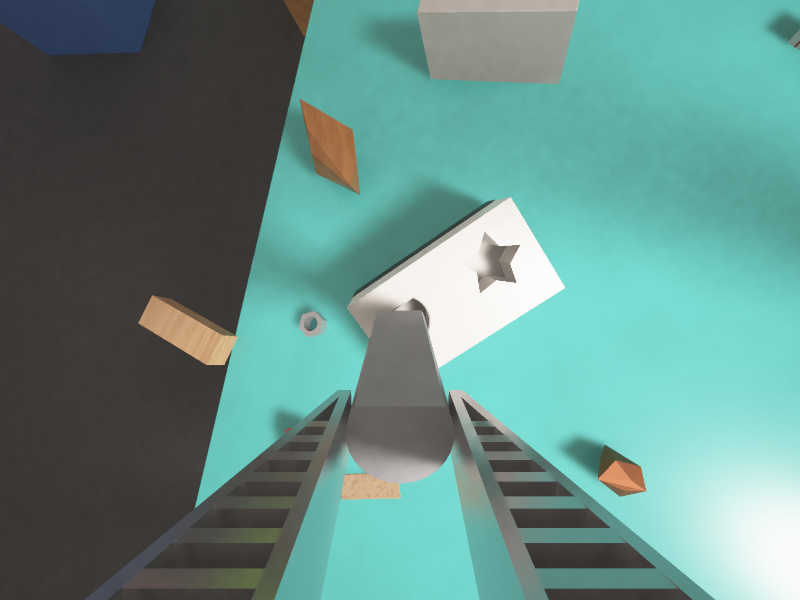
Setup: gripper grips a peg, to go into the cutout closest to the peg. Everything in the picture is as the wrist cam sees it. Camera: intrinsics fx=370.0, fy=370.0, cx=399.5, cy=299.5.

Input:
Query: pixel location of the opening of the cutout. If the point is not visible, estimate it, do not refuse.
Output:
(403, 321)
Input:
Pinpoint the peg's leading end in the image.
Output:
(399, 324)
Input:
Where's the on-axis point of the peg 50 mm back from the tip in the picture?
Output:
(399, 350)
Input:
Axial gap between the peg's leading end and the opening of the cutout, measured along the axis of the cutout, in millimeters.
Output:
Can't tell exactly when looking along the axis: roughly 0 to 16 mm. A look from the side would settle it.
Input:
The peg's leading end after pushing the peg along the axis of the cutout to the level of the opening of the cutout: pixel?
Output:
(399, 322)
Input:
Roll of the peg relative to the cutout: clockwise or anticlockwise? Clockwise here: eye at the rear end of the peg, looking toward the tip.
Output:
Clockwise
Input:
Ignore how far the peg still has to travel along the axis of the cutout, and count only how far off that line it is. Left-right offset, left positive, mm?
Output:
2.4 mm
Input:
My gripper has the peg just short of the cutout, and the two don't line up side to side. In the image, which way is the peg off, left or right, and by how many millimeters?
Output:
Left, 2.4 mm
